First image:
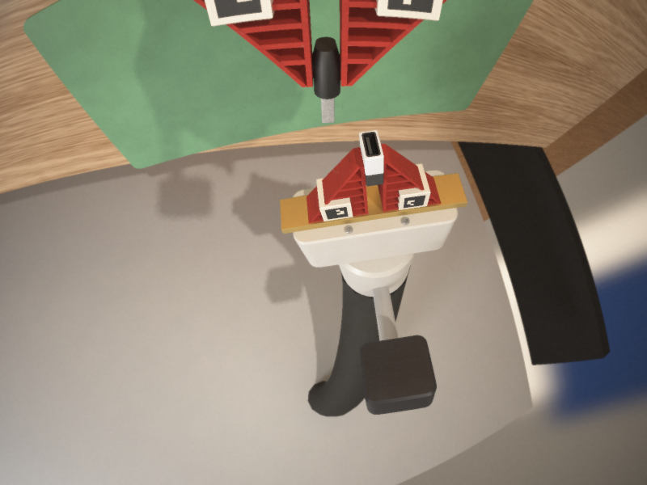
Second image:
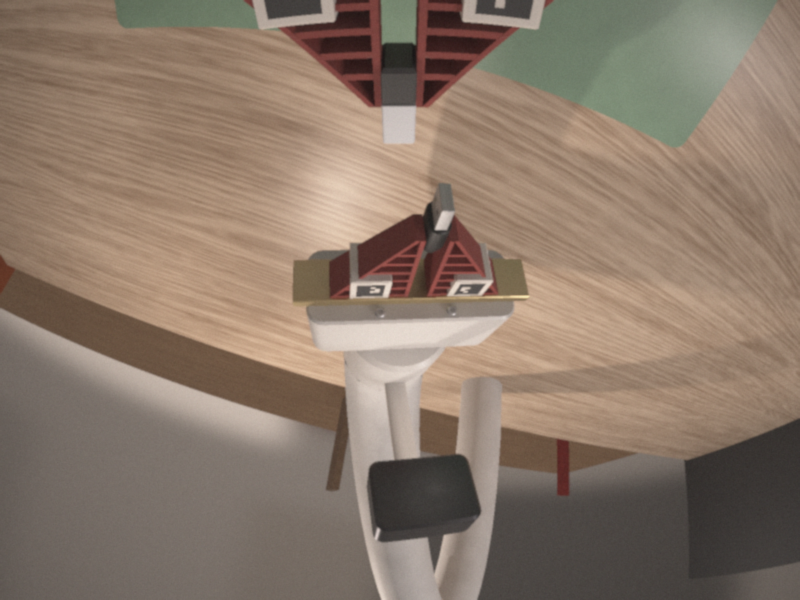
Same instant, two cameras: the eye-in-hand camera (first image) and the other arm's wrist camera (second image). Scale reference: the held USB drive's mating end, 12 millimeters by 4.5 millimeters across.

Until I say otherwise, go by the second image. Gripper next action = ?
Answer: Swing the held USB drive's rear end 8° right and 4° toward the camera, pivoting on its tip. Twist it 4° counterclockwise, as seen from its rear end. Shift the held USB drive 16.3 mm left and 1.7 mm away from the camera. Then guide it straight in.

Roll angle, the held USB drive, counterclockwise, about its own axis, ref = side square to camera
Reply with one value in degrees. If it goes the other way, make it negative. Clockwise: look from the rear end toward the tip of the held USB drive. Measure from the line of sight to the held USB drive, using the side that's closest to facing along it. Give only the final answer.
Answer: -24
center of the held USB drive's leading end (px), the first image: (327, 112)
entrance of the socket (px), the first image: (371, 144)
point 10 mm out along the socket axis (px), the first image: (370, 129)
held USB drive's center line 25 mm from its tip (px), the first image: (326, 56)
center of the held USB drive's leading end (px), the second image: (446, 196)
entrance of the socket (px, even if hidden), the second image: (398, 126)
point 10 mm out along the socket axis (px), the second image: (398, 151)
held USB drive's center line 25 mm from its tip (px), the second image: (431, 234)
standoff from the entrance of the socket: 27.4 mm
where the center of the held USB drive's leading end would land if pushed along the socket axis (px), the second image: (455, 134)
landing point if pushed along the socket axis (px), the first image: (336, 154)
